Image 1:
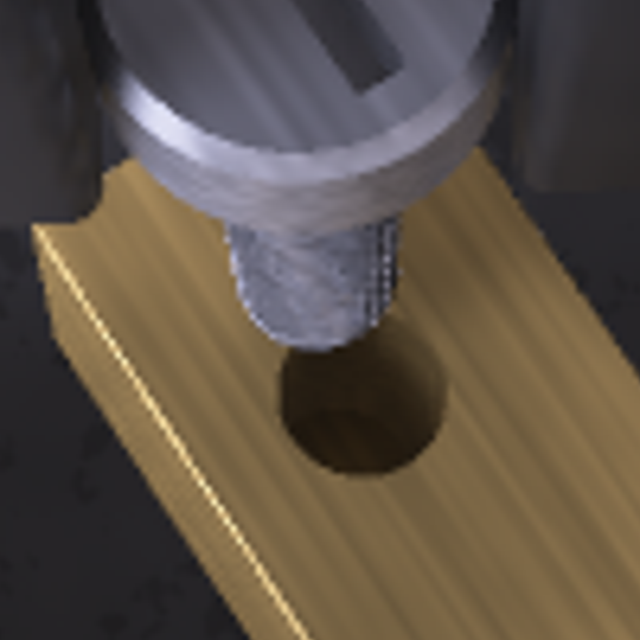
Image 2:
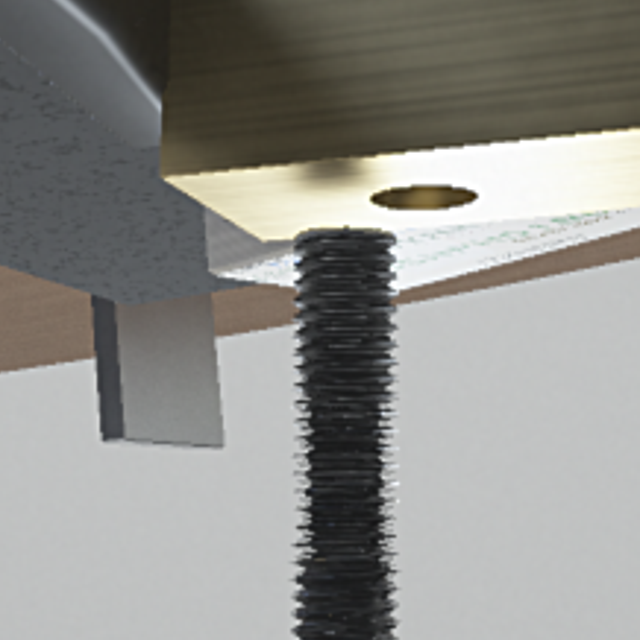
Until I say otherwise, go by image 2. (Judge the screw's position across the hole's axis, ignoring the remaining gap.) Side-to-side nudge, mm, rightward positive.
6 mm
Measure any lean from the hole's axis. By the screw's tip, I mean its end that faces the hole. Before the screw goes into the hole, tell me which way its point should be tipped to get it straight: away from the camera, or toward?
Away
